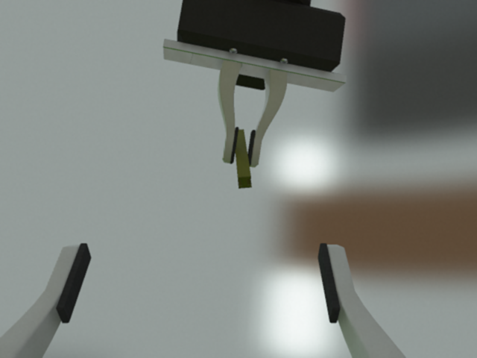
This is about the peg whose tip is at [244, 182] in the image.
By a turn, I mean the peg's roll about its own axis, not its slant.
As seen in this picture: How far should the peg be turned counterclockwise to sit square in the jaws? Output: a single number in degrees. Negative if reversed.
-16
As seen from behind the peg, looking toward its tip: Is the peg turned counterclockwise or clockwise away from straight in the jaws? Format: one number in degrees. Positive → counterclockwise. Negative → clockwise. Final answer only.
-16
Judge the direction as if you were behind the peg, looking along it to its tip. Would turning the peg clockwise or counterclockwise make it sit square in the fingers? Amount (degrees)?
counterclockwise, 16 deg
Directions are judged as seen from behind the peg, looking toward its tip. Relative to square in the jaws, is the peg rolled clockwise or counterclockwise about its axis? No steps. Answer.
clockwise
